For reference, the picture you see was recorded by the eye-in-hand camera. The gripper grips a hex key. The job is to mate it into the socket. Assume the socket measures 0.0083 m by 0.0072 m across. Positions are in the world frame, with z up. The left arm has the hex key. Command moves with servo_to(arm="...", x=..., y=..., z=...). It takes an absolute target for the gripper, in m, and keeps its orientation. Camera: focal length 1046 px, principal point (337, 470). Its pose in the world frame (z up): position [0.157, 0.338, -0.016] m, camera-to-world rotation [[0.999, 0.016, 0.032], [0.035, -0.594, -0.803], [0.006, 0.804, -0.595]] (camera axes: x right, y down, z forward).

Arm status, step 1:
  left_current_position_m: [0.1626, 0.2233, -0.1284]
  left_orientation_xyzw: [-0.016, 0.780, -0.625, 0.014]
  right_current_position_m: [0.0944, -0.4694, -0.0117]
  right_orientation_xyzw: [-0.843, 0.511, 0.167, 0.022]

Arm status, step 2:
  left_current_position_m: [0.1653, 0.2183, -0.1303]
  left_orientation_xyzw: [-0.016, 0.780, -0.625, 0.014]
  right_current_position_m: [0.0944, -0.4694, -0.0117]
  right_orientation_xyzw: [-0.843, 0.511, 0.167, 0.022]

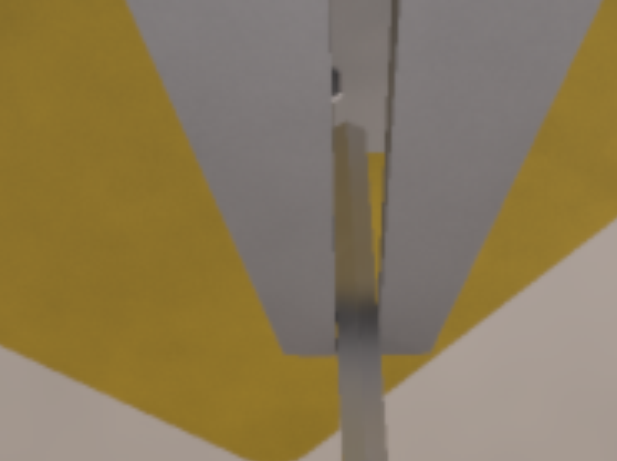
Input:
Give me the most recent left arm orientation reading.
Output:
[-0.016, 0.780, -0.625, 0.014]
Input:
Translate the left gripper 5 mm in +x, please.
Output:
servo_to(arm="left", x=0.1703, y=0.2183, z=-0.1303)
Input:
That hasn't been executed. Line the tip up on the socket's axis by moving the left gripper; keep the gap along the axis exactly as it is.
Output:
servo_to(arm="left", x=0.1609, y=0.2179, z=-0.1303)
